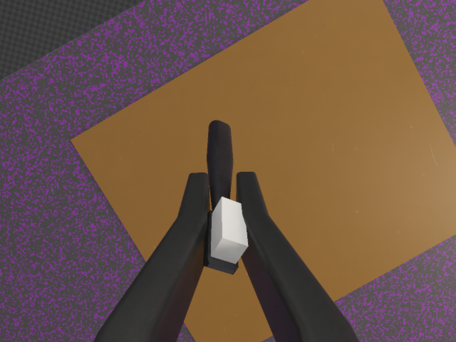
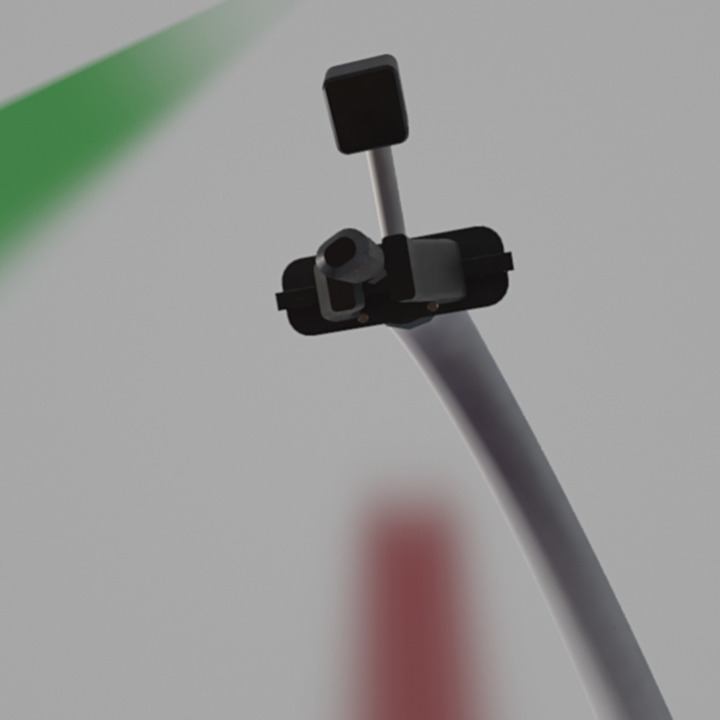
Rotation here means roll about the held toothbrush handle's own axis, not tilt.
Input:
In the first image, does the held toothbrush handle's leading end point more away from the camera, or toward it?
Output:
away
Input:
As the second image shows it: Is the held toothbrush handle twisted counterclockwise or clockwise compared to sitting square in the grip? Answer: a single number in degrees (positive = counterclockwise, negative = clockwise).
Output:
25.7
